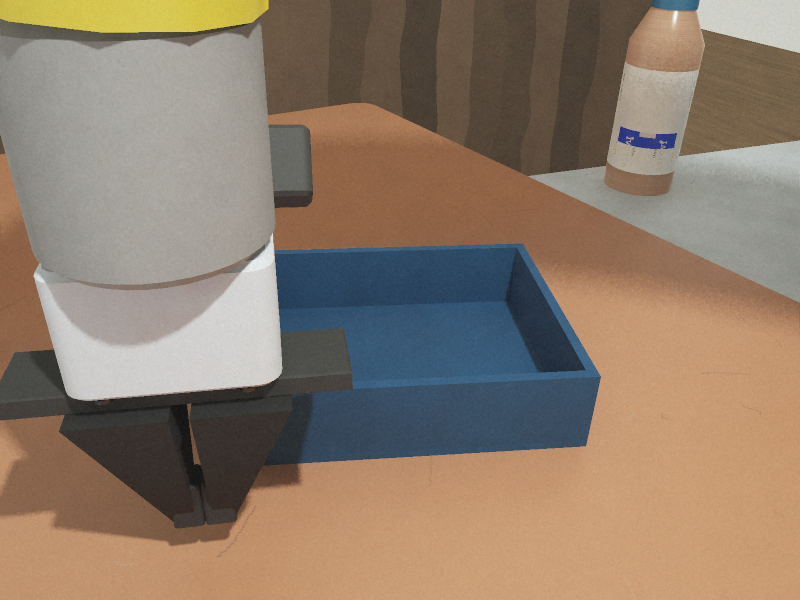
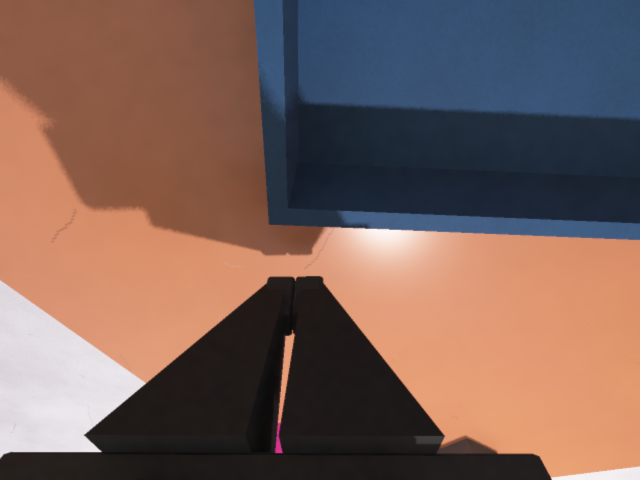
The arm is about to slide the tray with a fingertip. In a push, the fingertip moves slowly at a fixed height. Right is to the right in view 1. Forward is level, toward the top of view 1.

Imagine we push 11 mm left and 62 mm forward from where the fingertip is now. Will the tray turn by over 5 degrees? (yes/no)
yes
